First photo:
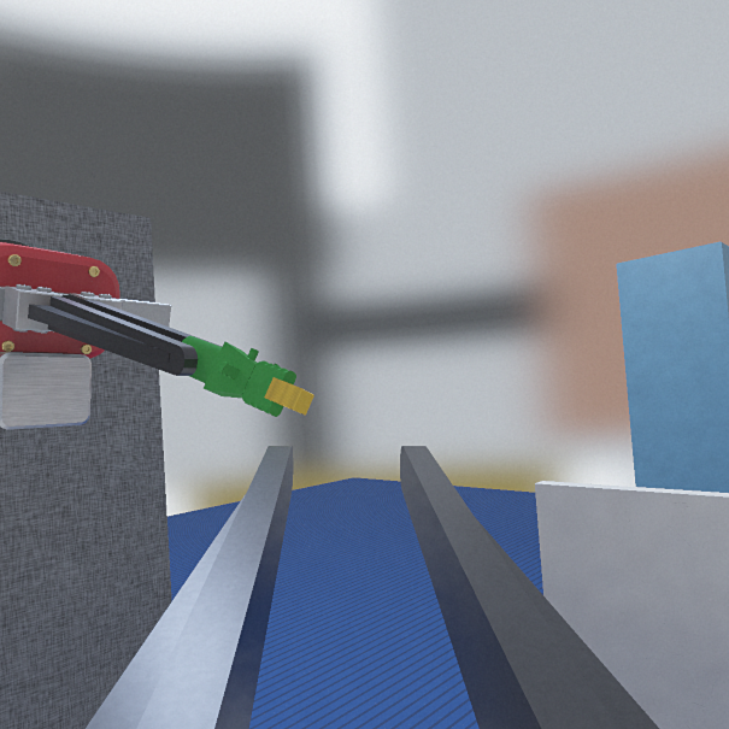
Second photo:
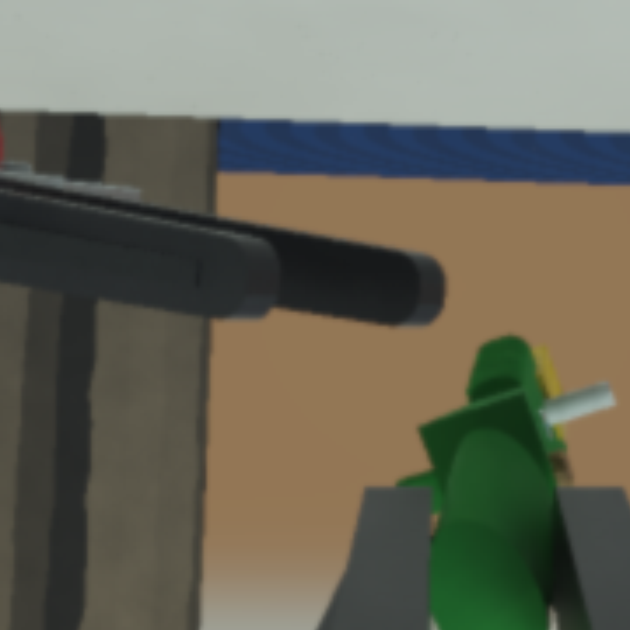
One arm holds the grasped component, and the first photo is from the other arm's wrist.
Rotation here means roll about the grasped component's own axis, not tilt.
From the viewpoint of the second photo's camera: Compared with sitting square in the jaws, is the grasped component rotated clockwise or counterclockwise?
counterclockwise

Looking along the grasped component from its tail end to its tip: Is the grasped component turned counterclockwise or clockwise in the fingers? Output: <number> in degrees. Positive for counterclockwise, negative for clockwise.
+20

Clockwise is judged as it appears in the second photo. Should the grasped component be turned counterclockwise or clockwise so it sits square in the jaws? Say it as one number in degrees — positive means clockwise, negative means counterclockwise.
+20
